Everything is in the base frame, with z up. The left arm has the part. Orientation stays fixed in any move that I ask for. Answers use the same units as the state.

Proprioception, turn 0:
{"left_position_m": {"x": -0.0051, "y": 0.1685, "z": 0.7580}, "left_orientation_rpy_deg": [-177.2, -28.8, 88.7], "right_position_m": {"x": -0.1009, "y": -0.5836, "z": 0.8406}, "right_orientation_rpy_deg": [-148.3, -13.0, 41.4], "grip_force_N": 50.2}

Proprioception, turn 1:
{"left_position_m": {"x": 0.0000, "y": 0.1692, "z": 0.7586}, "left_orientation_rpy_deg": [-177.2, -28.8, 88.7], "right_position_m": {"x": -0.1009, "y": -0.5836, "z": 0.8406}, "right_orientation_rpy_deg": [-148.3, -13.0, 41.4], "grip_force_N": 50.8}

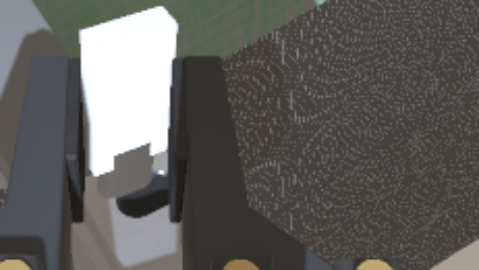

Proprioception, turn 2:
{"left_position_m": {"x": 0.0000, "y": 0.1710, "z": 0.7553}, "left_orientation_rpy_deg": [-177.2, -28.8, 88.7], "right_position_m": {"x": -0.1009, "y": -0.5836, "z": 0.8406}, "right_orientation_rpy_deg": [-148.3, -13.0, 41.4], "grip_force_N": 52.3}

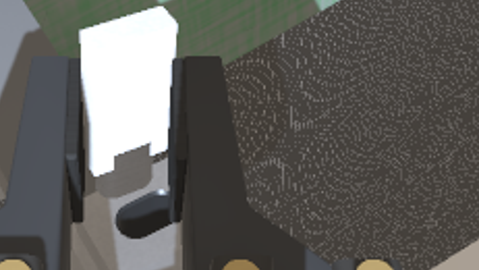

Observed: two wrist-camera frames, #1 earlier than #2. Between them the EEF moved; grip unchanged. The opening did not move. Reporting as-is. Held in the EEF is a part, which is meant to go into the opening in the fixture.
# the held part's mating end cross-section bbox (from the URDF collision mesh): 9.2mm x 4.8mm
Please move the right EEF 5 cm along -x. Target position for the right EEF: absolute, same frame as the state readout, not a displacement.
{"x": -0.1509, "y": -0.5836, "z": 0.8406}
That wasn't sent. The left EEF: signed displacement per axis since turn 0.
{"x": 0.0051, "y": 0.0025, "z": -0.0027}
